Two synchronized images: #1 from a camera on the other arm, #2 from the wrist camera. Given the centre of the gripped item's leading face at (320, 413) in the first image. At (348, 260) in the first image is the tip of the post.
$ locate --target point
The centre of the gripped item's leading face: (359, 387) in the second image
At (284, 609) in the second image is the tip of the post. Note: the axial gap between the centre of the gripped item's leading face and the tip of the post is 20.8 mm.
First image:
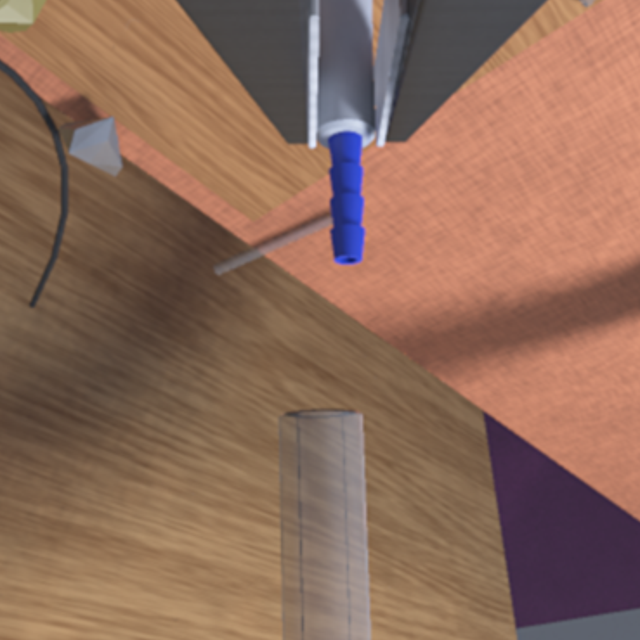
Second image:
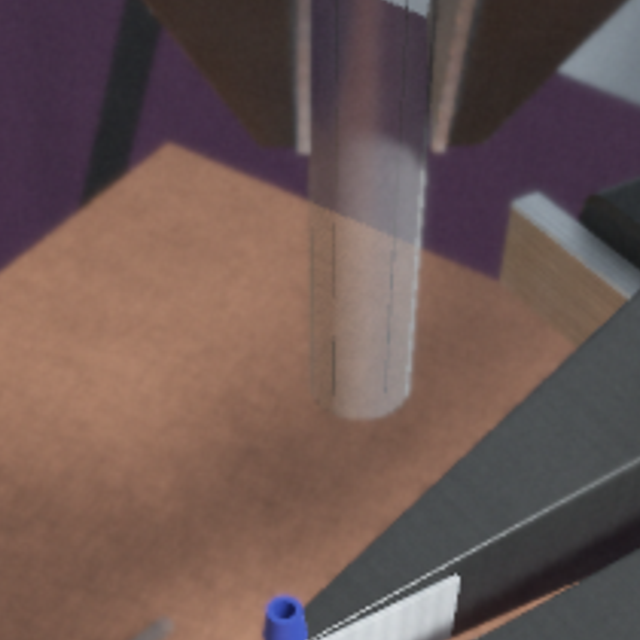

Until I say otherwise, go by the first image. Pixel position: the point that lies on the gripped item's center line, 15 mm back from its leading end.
(324, 557)
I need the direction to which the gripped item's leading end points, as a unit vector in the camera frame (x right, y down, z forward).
[-0.02, -0.99, 0.16]
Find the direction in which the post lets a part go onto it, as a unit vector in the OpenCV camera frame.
[-0.01, -0.98, 0.18]
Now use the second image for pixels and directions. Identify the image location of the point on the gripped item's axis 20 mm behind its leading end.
(366, 198)
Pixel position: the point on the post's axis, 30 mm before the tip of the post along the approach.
(281, 375)
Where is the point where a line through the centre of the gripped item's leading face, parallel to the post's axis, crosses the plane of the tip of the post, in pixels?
(352, 541)
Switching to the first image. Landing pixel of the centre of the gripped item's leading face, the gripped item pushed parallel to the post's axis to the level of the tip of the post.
(317, 229)
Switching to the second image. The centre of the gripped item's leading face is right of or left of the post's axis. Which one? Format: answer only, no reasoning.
right
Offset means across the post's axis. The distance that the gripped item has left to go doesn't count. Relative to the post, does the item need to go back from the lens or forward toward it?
Forward toward the lens, 9.1 mm.
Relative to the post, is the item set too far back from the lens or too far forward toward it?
Too far back from the lens, 9.1 mm.
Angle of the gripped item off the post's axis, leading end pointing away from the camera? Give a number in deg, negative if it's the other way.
1
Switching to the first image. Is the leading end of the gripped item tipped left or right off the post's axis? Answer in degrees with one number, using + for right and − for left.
-1
